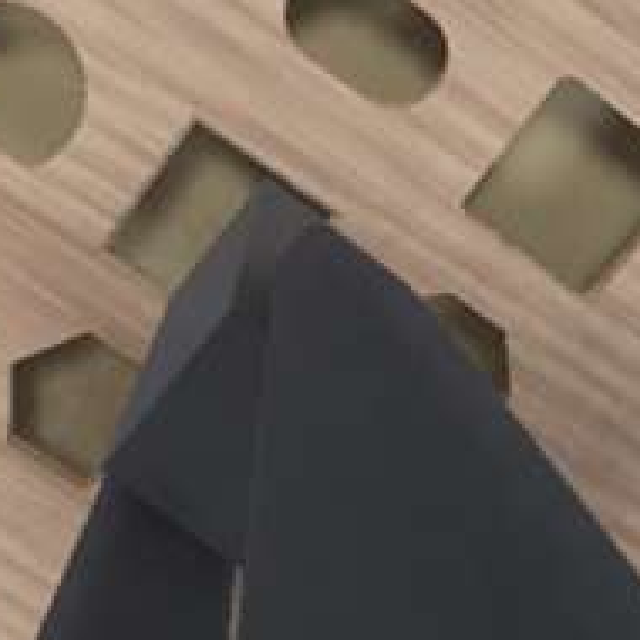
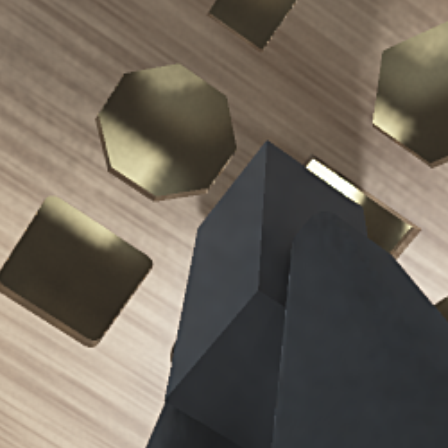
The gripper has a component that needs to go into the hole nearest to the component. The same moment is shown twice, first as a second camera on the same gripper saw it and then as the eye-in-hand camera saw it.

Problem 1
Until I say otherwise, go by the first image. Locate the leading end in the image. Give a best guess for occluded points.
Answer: (280, 283)
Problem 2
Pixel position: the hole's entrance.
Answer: (217, 235)
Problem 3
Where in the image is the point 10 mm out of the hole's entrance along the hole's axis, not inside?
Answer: (211, 269)
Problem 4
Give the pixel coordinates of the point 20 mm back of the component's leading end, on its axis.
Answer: (269, 349)
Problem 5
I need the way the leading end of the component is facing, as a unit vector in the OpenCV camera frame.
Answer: [0.13, -0.32, 0.94]
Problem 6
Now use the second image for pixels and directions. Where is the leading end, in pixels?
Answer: (279, 217)
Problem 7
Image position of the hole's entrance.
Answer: (326, 243)
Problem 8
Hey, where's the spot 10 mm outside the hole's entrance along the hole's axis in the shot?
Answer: (326, 270)
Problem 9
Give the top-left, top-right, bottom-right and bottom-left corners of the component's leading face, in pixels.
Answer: (267, 139), (362, 206), (290, 289), (197, 228)
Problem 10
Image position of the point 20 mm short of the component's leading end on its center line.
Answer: (277, 283)
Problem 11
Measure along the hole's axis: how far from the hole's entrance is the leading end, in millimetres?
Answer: 2.0 mm
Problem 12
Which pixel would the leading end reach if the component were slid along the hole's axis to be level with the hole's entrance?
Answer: (279, 212)
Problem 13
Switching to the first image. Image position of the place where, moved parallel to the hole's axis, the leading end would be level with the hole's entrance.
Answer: (281, 276)
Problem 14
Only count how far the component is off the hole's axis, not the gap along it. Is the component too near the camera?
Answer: No
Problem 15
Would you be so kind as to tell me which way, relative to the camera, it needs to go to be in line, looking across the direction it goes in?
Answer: Toward the camera
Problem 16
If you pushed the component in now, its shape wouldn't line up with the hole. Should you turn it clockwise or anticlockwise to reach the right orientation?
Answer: Turn it anticlockwise.
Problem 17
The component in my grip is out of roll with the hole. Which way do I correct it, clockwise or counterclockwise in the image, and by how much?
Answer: Counterclockwise, by 2°.
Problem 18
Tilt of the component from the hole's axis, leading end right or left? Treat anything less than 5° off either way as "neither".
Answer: neither
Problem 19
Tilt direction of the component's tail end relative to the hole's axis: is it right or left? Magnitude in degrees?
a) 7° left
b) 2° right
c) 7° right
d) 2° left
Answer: d
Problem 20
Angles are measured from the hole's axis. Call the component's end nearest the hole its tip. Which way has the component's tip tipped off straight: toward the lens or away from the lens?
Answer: Away from the lens, by 4°.
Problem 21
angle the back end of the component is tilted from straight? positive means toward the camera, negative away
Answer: +4°
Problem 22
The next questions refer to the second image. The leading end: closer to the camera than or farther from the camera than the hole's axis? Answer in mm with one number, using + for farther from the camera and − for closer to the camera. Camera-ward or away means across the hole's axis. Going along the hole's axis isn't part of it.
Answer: -4.4
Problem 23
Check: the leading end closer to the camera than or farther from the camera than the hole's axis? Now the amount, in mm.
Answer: 4.4 mm closer
